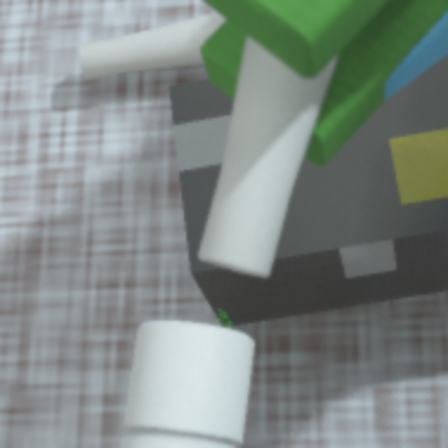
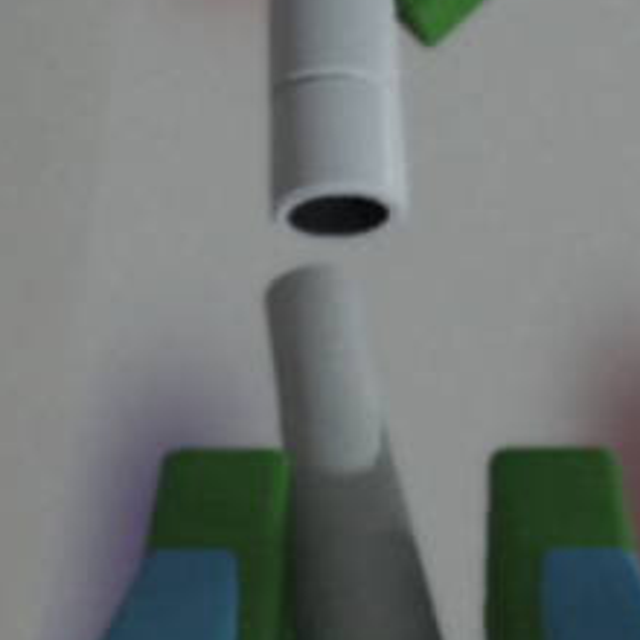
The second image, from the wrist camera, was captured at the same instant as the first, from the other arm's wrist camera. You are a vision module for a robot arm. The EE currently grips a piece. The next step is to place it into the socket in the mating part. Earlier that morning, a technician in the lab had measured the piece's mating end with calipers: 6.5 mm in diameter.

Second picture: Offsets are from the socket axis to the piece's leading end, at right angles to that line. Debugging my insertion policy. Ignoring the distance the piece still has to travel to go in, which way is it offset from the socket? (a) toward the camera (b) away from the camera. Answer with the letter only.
a
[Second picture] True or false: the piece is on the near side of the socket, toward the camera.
True
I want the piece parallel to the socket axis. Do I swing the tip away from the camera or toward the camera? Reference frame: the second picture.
toward
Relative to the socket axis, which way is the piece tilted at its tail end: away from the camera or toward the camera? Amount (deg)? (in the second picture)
9 degrees toward
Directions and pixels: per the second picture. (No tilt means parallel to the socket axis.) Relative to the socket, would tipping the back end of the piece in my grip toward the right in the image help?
No
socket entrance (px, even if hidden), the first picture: (196, 331)
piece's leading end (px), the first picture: (233, 267)
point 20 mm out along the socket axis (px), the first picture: (226, 112)
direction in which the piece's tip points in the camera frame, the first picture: [-0.26, 0.96, -0.10]
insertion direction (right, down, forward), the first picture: [-0.14, 0.96, -0.25]
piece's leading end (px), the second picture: (309, 288)
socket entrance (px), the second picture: (338, 216)
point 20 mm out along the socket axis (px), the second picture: (349, 490)
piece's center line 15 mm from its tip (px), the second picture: (342, 490)
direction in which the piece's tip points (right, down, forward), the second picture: [-0.19, -0.74, 0.65]
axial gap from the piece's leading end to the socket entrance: 6.4 mm
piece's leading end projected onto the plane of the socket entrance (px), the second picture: (306, 206)
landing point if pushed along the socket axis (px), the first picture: (223, 338)
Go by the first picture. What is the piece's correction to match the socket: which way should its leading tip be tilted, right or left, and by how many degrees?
Right, 8 degrees
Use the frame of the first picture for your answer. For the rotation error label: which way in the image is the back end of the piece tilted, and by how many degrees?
Right, 8°
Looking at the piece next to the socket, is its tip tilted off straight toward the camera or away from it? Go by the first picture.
Its tip is tilted off away from the camera.
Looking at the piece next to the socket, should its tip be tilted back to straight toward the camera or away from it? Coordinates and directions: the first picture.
Its tip should be tilted back toward the camera.
